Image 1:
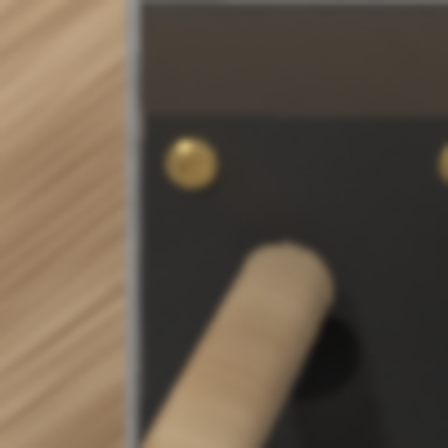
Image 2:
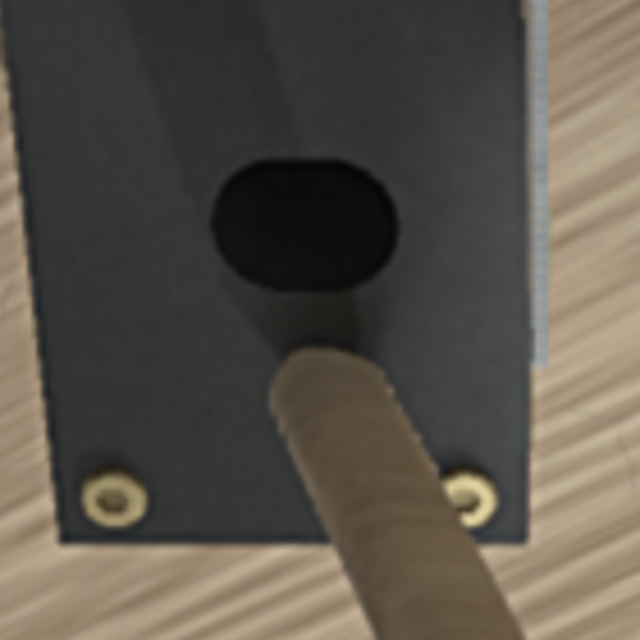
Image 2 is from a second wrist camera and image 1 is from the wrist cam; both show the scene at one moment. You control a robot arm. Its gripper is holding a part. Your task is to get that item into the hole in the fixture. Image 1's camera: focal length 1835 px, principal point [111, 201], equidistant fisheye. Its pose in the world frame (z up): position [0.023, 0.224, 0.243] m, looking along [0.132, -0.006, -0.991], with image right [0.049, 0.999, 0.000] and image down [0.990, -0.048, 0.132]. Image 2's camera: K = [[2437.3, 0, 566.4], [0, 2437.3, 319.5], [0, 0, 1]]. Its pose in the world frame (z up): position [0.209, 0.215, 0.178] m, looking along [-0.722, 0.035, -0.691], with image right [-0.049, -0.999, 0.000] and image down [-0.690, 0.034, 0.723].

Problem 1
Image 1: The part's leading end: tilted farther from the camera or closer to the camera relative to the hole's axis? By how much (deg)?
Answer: 5° farther
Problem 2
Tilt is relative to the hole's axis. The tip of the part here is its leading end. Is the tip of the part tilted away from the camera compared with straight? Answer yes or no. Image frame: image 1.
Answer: yes
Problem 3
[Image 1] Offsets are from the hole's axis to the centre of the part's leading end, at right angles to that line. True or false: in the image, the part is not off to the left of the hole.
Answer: True
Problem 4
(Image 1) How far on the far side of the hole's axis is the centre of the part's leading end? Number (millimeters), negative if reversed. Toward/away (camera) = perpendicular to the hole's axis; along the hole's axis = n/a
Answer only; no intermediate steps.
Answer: -12.9
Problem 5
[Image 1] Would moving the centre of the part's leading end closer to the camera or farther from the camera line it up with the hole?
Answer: Farther
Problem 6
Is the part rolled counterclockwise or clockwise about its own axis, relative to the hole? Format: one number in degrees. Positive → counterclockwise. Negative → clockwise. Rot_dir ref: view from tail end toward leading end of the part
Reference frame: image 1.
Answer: -15
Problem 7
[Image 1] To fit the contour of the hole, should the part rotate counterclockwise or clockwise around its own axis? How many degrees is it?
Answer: 15° counterclockwise
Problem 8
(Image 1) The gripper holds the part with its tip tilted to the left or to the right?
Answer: The tip is tilted to the right.
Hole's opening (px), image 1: [295, 356]
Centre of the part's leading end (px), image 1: [297, 264]
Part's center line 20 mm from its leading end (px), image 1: [253, 349]
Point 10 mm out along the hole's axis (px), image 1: [303, 403]
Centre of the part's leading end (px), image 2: [317, 371]
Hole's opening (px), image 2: [305, 225]
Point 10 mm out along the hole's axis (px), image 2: [293, 279]
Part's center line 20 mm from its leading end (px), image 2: [377, 490]
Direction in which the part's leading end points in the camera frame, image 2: [-0.32, -0.45, 0.84]
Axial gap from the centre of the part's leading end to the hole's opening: 1.1 mm
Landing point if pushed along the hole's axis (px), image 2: [319, 365]
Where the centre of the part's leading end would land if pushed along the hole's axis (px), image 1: [296, 259]
